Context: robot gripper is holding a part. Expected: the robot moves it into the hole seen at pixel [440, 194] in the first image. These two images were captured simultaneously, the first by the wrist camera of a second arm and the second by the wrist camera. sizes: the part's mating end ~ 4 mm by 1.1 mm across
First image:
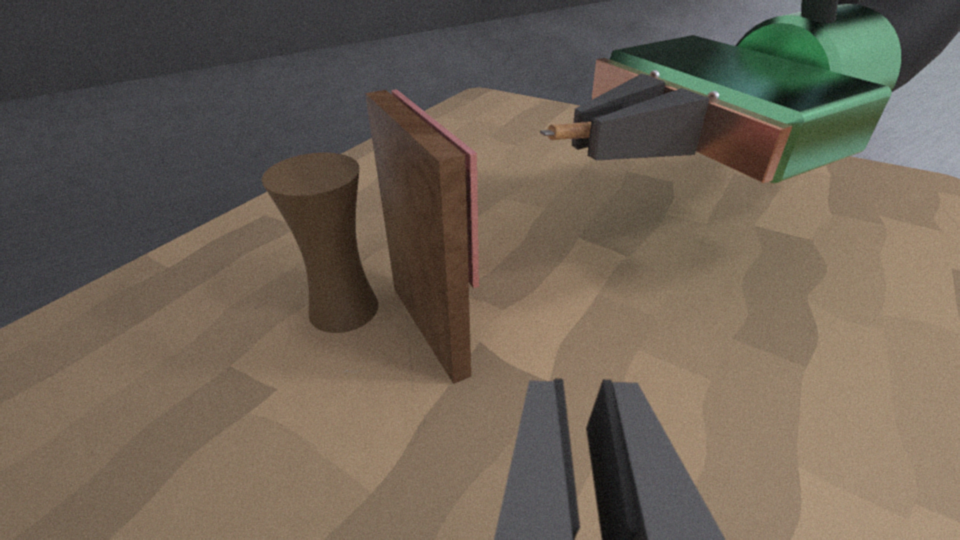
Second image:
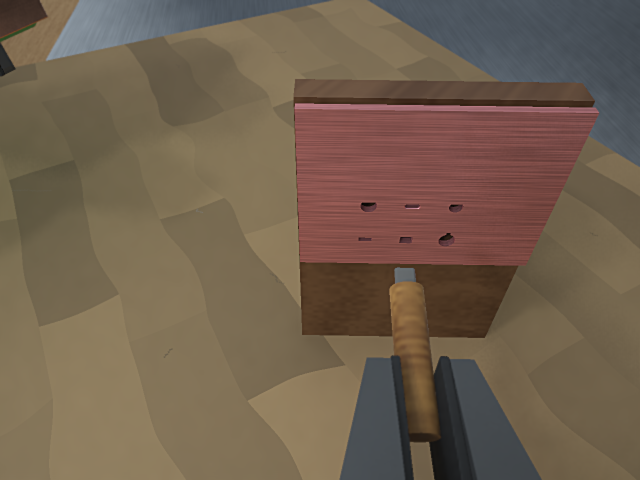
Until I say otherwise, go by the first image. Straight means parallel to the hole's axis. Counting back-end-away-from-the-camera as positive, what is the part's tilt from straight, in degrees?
4 degrees
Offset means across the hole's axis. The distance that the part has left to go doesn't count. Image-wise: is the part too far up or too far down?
Too far up
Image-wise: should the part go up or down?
Down
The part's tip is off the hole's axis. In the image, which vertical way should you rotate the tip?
Down
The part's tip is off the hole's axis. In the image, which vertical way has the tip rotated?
Up
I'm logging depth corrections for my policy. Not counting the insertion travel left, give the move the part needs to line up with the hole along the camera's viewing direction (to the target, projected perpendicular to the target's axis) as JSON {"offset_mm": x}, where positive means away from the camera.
{"offset_mm": 18.0}
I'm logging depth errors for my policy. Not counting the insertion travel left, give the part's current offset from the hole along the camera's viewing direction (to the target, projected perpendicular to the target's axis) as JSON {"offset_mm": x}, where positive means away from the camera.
{"offset_mm": -18.0}
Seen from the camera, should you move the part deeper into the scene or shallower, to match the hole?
Deeper
